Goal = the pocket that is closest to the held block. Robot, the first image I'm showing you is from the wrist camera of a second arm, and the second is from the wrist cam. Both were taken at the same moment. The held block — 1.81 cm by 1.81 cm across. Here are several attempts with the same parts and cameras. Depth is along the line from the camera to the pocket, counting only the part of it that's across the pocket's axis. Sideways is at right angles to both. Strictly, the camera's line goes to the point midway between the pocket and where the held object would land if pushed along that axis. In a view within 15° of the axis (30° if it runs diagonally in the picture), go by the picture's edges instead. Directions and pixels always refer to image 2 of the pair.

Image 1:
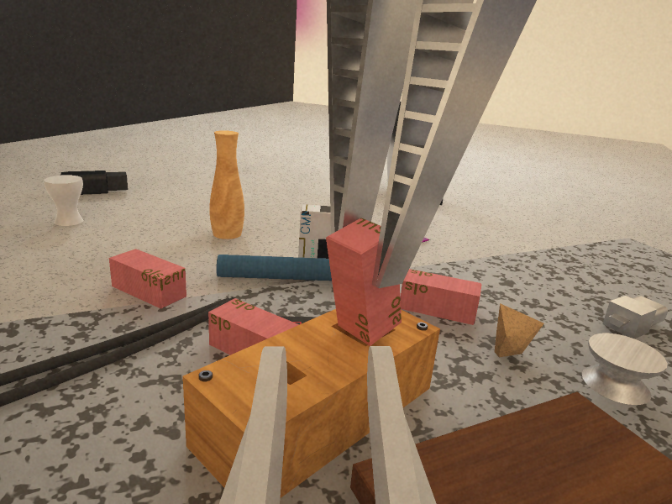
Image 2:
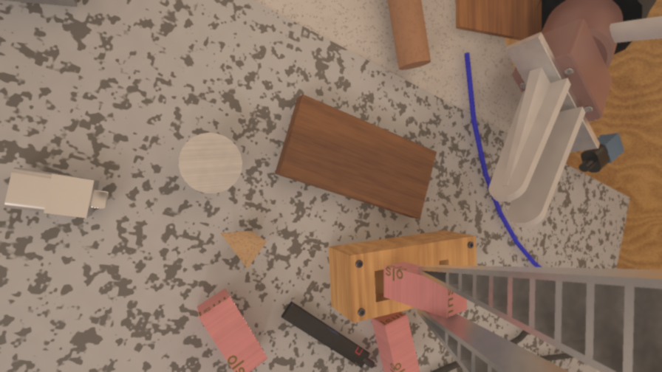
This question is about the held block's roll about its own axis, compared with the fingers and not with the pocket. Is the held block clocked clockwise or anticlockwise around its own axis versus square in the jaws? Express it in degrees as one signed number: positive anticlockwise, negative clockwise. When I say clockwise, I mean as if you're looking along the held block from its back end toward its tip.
-0.1
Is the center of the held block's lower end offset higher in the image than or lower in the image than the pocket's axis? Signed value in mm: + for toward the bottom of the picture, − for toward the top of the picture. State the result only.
-4
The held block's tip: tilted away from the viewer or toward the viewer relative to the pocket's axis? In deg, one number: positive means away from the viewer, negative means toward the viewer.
-12.8
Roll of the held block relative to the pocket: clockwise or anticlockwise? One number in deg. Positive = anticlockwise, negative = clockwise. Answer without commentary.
-3.7
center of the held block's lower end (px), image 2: (393, 278)

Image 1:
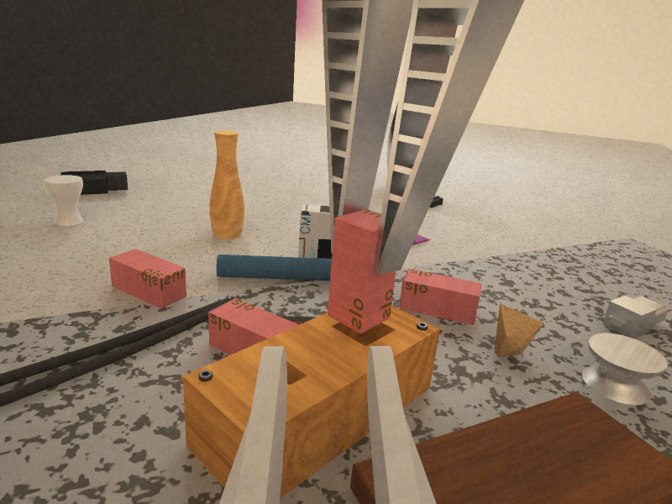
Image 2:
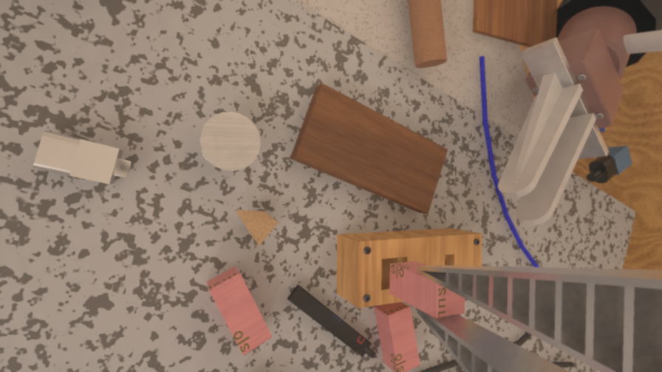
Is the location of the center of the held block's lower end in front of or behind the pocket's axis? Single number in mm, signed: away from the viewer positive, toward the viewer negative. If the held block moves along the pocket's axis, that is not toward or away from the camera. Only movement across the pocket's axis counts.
2
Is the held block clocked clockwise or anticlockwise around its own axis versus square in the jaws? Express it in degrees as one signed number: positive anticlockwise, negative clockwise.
0.0
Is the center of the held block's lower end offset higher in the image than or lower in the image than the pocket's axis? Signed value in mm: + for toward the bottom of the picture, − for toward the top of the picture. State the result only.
0
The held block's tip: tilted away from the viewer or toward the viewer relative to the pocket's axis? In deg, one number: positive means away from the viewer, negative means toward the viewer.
0.0
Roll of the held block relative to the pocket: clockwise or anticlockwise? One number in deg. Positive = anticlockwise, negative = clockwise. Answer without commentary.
0.0
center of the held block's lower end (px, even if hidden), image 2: (401, 277)

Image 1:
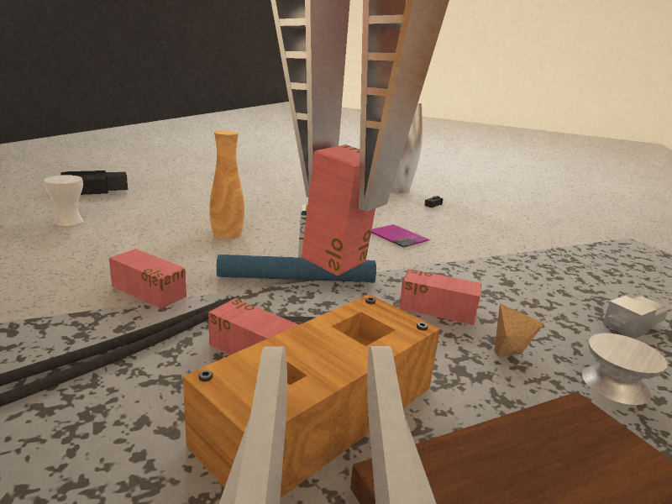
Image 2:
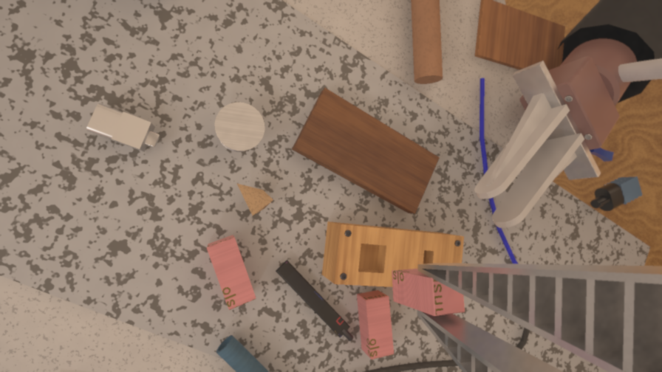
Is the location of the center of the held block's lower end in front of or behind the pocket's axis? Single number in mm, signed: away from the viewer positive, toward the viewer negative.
13
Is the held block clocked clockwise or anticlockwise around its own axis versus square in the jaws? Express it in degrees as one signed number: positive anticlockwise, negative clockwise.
-0.1
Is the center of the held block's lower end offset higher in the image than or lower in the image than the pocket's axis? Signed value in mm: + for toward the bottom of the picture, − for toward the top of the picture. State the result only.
7
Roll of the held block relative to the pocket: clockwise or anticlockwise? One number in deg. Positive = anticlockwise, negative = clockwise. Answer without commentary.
6.7
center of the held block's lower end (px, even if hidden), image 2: (405, 284)

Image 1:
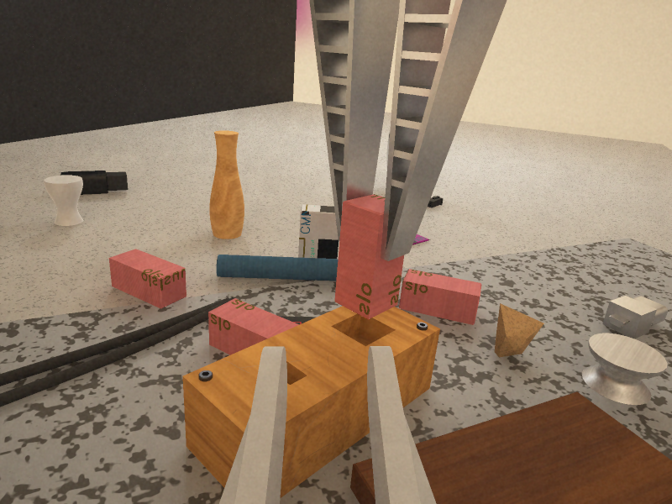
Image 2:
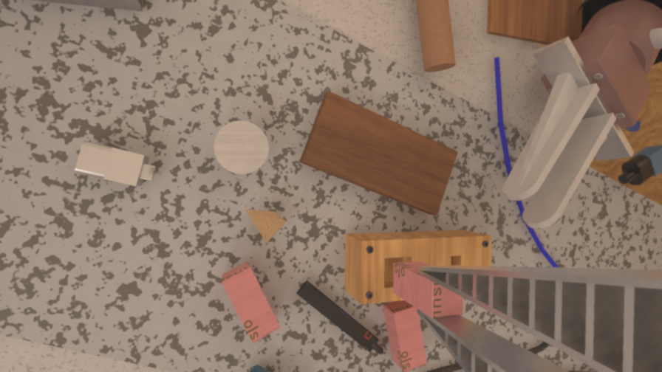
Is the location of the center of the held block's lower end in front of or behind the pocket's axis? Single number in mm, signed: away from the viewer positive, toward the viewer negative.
0
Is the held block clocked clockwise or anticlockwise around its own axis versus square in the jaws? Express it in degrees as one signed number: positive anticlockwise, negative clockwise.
0.0
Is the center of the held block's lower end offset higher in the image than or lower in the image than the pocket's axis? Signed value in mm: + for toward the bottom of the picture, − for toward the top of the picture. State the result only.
0
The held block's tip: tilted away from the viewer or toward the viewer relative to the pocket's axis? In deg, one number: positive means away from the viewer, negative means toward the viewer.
0.0
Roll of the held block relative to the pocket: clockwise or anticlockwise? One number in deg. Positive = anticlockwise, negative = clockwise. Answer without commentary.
0.0
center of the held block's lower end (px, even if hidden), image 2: (406, 276)

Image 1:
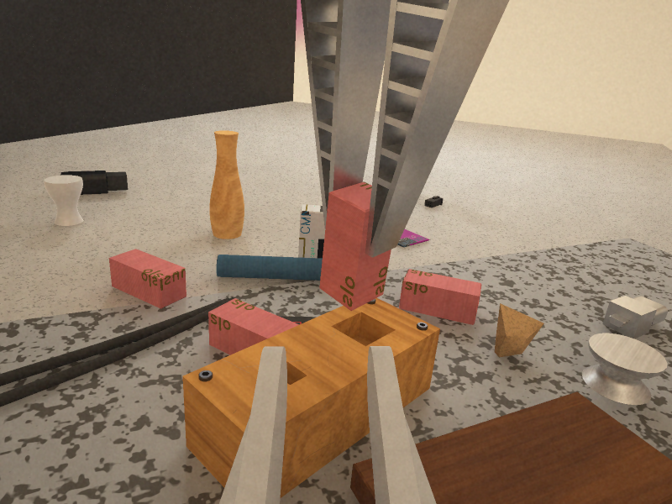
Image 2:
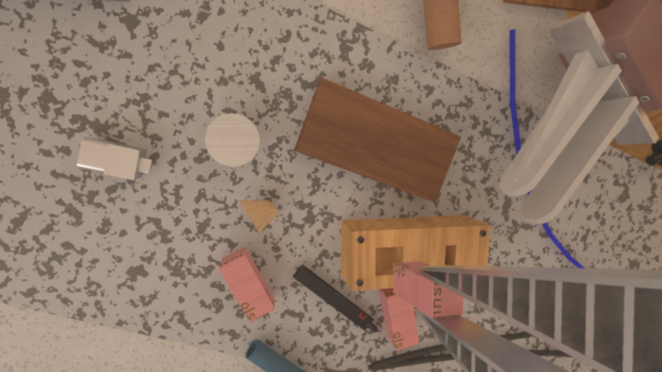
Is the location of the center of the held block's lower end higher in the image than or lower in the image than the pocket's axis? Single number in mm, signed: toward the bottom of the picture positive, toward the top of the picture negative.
4
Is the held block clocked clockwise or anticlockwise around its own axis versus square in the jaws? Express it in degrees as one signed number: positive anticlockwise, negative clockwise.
0.0
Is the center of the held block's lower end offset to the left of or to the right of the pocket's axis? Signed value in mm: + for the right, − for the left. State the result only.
5
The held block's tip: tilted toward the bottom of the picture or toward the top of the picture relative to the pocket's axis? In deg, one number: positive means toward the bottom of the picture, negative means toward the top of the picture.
7.1
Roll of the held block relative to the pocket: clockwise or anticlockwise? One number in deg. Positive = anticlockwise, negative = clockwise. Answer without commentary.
-2.0
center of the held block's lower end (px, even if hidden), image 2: (406, 276)

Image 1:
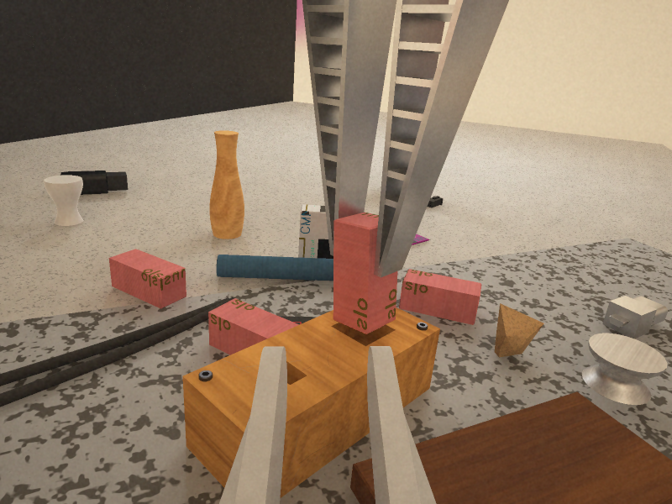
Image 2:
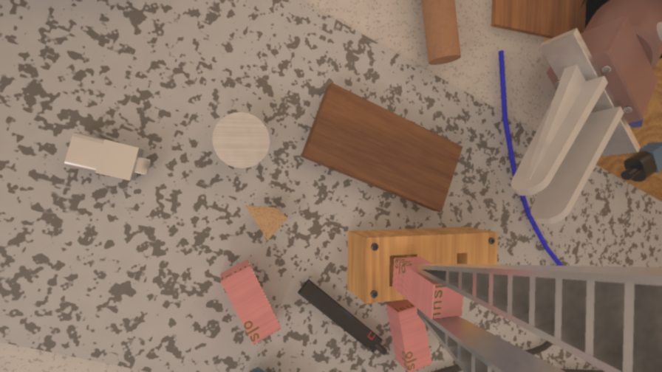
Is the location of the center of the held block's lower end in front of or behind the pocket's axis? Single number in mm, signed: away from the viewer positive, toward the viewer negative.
0
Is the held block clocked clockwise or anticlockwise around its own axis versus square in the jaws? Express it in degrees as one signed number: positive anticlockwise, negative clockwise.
0.0
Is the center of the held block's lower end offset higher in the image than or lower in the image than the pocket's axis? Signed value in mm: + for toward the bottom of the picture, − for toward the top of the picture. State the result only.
0
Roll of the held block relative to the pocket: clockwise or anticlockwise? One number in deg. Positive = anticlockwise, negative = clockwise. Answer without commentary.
0.0
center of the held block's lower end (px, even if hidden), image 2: (406, 271)
